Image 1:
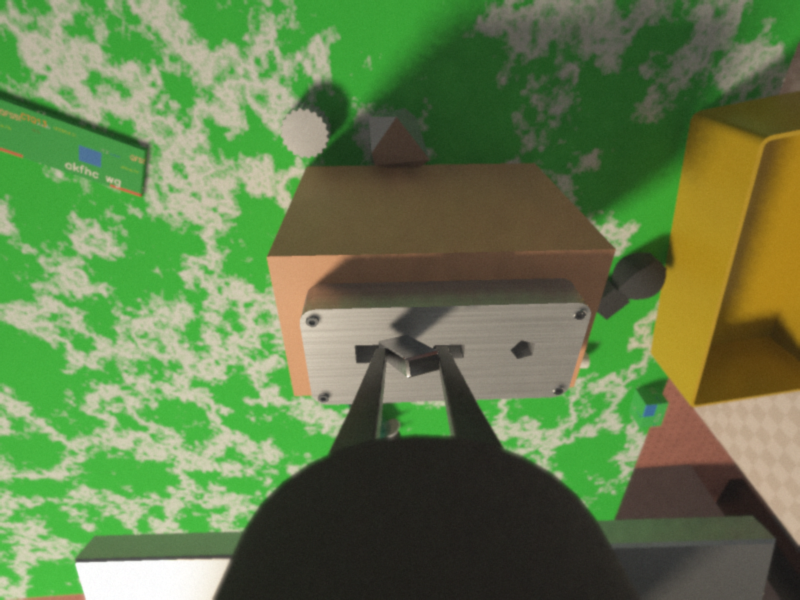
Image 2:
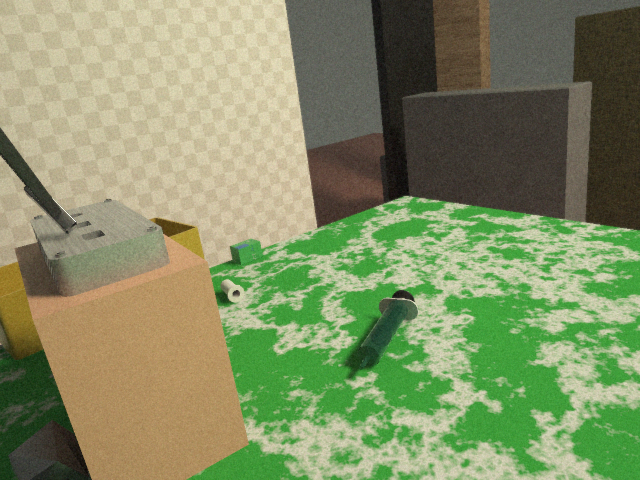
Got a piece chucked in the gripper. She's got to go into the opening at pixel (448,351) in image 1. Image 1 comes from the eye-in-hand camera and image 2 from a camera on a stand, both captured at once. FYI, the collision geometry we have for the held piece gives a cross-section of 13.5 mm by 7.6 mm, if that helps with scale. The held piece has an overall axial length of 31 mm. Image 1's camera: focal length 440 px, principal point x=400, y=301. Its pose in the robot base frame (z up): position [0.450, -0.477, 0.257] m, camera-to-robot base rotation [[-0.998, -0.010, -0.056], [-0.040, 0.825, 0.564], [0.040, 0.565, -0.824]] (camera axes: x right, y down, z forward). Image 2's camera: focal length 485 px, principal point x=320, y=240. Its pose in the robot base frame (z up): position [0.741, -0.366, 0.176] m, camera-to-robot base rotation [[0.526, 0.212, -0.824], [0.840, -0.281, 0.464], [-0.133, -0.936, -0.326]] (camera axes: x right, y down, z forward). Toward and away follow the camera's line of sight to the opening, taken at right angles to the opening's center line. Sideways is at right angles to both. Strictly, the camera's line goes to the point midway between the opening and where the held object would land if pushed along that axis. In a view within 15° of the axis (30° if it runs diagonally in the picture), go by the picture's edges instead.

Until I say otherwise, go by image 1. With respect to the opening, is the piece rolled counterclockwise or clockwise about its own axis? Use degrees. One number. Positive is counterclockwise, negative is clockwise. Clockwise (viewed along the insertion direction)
2

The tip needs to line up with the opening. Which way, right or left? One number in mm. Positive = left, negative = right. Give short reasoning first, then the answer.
Tip at x=393, y=345, opening at x=448, y=351
Gap along the axis ≈ 4.4 mm
Pushed straight in, it lands at x=393, y=339
Its miss has a component of 53.6 px left
Scale that way ≈ 2.26 px/mm
Offset = 53.6 / 2.26 = 23.7 mm
So: -23.7

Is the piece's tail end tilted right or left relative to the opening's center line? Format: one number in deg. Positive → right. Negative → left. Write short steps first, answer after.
Tip at x=393, y=345
30 mm back along its center line: x=422, y=363
If it were straight, that would be at x=395, y=397
The difference has a component of 31.1 px right
At about 2.7 px/mm, that's 31.1 / 2.7 = 11.5 mm
Its tail end leans asin(11.5 / 30) = 23° that way, so its tip points left
So: 23

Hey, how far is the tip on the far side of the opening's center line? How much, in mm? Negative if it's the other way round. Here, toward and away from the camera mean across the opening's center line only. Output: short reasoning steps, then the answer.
Image 1: tip at x=393, y=345, opening at x=448, y=351
Image 2: tip at x=72, y=228, opening at x=82, y=224
Let g be the gap along the axis, d the offset away from image 1's camera, and s the offset to the right in image 1
s ≈ -23.7 mm
In image 1 it looks -6.9 mm out along the axis: 0.67 g + 0.74 d + 0.07 s = -6.9
In image 2 it looks -1.0 mm out along the axis: 0.98 g + 0.04 d + 0.2 s = -1.0
Solving: g = 4.3 mm, d = -10.9 mm
So: -10.9

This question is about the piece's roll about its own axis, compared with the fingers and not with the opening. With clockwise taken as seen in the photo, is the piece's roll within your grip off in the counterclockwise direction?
Yes

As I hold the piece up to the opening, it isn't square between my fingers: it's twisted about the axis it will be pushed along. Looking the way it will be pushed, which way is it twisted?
Counterclockwise

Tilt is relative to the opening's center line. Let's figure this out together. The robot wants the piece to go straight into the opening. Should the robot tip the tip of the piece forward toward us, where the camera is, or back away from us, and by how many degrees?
Forward toward us, 24 degrees.

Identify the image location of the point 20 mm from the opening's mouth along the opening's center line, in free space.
x=455, y=383

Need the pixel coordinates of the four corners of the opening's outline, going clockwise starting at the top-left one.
x=433, y=345, x=465, y=344, x=463, y=358, x=432, y=359

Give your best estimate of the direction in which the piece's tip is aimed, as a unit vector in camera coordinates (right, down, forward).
[-0.37, -0.13, 0.92]

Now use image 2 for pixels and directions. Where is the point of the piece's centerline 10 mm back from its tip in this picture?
x=59, y=215

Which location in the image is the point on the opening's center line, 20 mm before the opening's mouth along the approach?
x=73, y=192

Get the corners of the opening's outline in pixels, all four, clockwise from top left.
x=73, y=224, x=87, y=220, x=92, y=224, x=77, y=228

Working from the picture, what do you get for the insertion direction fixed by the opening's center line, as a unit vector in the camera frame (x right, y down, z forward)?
[0.13, 0.94, 0.33]

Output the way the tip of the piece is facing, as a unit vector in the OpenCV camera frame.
[0.64, 0.74, 0.21]

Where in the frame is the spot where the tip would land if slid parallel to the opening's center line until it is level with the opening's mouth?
x=74, y=236
